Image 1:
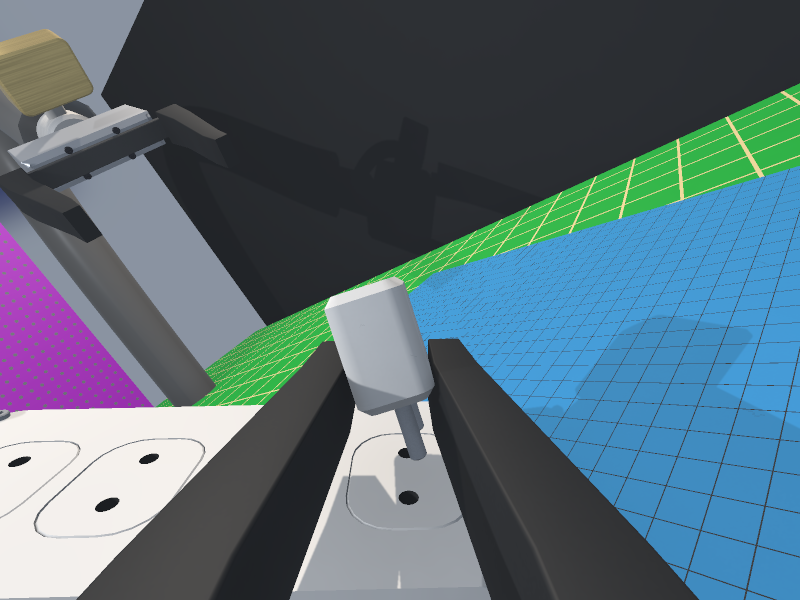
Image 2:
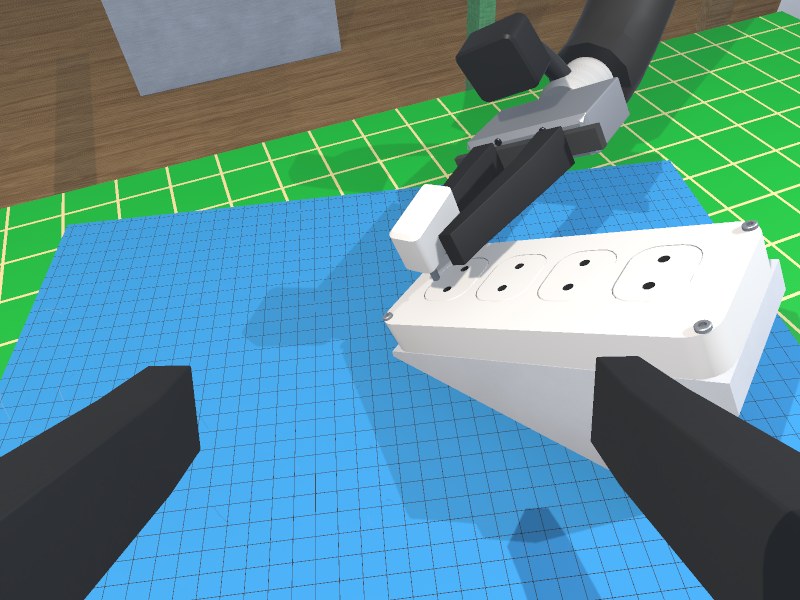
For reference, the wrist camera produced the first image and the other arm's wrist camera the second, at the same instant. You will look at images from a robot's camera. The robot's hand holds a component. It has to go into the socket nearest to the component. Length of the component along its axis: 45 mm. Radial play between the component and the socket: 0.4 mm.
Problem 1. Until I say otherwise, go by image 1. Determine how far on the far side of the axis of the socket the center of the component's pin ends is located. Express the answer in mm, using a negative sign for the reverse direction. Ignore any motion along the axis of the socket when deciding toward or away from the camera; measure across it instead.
0.6

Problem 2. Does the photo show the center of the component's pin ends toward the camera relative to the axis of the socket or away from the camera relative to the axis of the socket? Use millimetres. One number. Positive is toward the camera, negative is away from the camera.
-0.6

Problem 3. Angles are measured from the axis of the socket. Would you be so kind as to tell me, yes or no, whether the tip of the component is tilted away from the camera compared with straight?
No

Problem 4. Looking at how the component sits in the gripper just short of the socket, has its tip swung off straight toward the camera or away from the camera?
Its tip has swung 11° toward the camera.

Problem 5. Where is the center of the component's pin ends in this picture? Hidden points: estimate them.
(418, 442)

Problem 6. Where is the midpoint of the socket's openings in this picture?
(407, 473)

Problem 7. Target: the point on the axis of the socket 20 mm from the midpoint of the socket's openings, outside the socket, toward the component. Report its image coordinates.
(406, 408)

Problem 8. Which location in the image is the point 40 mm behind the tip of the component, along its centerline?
(372, 303)

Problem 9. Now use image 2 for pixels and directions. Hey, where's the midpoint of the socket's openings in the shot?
(456, 278)

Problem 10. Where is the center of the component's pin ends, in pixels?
(444, 266)

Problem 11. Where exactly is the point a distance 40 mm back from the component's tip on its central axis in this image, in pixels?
(422, 215)

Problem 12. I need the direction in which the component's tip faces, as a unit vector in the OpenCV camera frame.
[0.34, 0.61, 0.72]

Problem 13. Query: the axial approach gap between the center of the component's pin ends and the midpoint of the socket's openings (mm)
9.5 mm

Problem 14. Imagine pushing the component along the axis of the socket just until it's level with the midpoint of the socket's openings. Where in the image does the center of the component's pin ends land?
(451, 279)

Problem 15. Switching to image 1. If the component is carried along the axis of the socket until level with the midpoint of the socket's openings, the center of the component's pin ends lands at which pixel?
(418, 472)

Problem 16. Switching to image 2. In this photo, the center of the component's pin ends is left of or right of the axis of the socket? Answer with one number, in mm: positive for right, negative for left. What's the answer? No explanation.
-2.4

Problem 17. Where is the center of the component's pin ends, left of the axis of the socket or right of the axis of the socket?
Left

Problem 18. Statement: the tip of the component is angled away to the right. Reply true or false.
false

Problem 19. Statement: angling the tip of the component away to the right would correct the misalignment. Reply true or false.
true
